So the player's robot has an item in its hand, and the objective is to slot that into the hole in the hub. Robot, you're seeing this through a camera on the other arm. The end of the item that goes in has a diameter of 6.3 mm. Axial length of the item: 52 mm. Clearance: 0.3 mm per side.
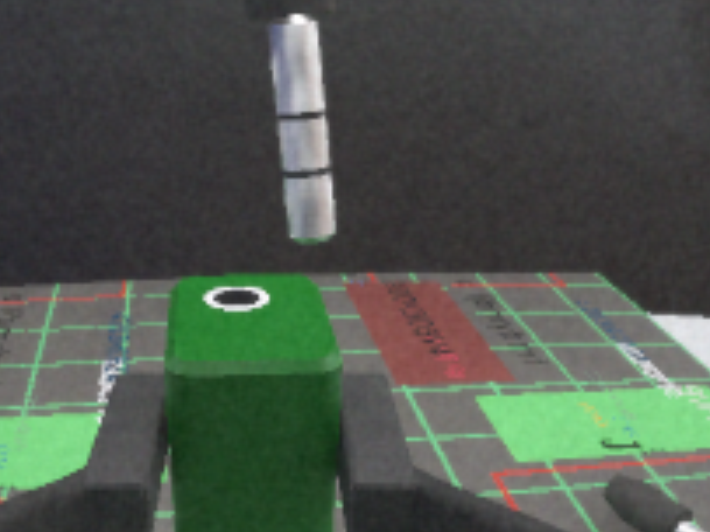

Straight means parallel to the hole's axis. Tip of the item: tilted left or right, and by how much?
Right by 6°
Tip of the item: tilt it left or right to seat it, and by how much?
Left by 6°
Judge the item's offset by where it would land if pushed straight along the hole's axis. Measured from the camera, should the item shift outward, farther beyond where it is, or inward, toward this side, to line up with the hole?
Outward
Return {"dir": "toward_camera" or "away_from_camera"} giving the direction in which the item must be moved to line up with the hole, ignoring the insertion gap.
{"dir": "away_from_camera"}
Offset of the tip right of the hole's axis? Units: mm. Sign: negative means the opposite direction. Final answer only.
10
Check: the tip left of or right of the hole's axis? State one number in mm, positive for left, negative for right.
-10
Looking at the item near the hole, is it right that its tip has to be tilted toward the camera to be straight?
No
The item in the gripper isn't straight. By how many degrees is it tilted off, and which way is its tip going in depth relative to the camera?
4°, tip toward the camera
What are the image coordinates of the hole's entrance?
[237, 297]
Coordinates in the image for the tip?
[312, 239]
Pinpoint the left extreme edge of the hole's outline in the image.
[213, 297]
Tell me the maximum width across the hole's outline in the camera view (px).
47 px
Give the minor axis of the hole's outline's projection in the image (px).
17 px
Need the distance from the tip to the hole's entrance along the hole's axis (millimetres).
11 mm
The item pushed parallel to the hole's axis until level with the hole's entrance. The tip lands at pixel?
[311, 310]
